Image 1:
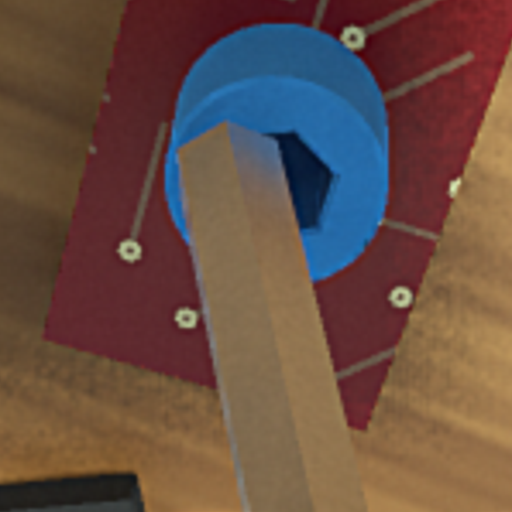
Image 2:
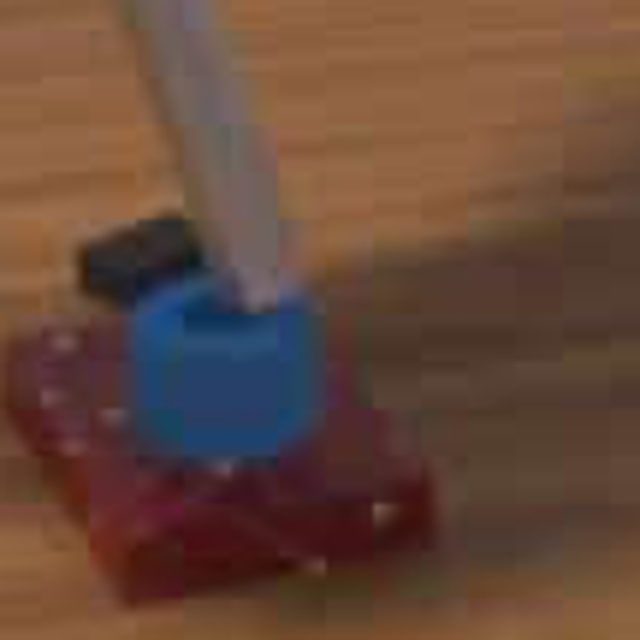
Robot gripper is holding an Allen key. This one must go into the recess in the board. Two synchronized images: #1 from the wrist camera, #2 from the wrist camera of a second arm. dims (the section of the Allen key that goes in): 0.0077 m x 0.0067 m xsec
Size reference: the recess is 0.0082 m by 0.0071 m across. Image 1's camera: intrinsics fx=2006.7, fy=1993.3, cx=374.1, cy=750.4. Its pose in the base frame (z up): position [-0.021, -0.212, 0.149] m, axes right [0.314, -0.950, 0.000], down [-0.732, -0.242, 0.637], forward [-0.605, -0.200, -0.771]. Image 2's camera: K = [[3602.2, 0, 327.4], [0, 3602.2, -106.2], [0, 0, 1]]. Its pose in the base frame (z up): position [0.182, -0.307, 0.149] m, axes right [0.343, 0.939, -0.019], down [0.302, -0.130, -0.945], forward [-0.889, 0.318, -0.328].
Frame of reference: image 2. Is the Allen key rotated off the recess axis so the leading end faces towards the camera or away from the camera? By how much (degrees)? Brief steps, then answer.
If it were straight, the Allen key would be seen about 65° from end-on
It's seen about 71° from end-on
Its back end leans 71 - 65 = 6° away from the camera, so its leading end points towards the camera
So: Towards, 6 degrees
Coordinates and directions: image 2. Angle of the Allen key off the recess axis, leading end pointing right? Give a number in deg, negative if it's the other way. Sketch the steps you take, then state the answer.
Leading end at [268, 296]
20 mm back along its center line: [190, 78]
If it were straight, that would be at [262, 74]
The difference has a component of 72.7 px left
At about 12.22 px/mm, that's 72.7 / 12.22 = 5.9 mm
Its back end leans asin(5.9 / 20) = 17° that way, so its leading end points right
So: 17
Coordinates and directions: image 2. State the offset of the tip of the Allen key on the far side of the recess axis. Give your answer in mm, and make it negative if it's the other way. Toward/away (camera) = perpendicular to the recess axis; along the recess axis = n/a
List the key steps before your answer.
Image 2: leading end at [268, 296], recess at [222, 310]
Image 1: leading end at [226, 163], recess at [276, 187]
Let g be the gap along the axis, d the offset away from image 2's camera, and s the offset to the right in image 2
s ≈ 3.9 mm
In image 2 it looks 1.0 mm out along the axis: 0.9 g + 0.43 d = 1.0
In image 1 it looks -1.2 mm out along the axis: 0.41 g + 0.79 d - 0.45 s = -1.2
Solving: g = 1.0 mm, d = 0.2 mm
So: 0.2
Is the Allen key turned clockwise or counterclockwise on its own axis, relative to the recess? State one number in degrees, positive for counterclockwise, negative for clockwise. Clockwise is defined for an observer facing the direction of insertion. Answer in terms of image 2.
18
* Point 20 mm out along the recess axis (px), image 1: [263, 323]
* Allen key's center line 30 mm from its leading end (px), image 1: [297, 482]
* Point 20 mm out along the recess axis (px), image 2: [215, 88]
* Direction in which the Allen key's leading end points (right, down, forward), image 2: [0.32, 0.92, 0.23]
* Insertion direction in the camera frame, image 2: [0.02, 0.94, 0.33]
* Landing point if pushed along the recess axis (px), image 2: [269, 308]
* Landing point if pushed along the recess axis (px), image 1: [227, 157]
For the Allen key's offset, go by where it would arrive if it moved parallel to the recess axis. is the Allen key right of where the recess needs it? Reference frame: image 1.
no
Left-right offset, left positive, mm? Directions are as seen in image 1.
3.5 mm
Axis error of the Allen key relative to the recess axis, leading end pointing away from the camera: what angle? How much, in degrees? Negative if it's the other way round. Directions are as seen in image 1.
-13
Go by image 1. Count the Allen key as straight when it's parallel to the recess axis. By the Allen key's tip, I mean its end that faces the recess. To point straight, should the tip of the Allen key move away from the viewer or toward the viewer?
away
